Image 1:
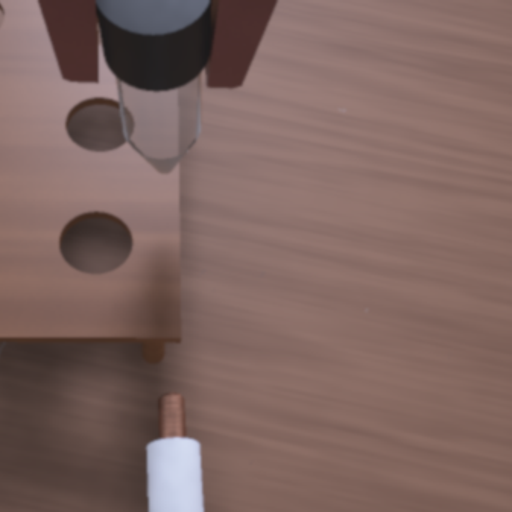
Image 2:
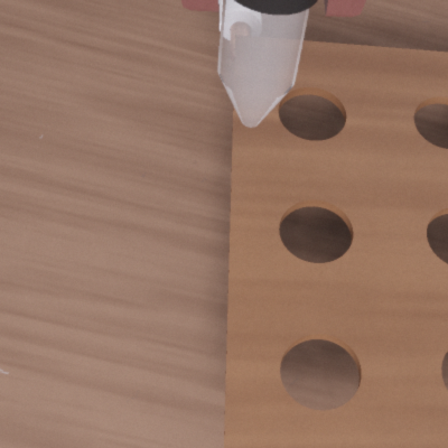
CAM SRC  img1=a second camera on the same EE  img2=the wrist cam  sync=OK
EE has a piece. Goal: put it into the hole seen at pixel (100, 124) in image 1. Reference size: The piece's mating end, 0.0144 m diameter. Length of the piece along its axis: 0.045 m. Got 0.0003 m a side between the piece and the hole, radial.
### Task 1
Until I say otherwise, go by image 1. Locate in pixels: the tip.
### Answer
(164, 166)
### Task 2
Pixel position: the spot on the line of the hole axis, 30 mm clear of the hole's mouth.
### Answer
(89, 13)
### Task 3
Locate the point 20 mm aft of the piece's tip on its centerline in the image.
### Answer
(160, 100)
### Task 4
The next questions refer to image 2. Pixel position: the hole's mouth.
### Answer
(316, 230)
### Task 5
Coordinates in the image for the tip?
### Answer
(250, 120)
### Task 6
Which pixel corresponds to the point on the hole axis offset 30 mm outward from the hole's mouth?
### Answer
(338, 134)
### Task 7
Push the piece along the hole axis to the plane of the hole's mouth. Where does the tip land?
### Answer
(247, 152)
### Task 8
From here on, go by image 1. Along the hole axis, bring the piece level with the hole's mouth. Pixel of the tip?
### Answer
(163, 196)
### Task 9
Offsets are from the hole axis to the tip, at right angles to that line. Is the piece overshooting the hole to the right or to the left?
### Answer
right
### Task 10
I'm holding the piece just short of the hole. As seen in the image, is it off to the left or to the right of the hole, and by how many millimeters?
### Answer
To the right, 13.1 mm
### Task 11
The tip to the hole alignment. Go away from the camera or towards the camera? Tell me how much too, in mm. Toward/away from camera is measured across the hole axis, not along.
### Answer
19.3 mm away
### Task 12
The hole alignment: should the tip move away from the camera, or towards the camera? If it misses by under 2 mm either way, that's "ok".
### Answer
away
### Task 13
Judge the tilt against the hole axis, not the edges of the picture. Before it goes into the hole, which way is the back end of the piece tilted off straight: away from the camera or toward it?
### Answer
The back end is tilted 3.2° toward the camera.
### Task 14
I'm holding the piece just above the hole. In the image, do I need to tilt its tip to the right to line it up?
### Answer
No
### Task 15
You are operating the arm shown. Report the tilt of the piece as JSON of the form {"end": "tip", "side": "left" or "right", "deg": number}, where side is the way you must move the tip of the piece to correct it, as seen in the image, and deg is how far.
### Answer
{"end": "tip", "side": "left", "deg": 3.1}
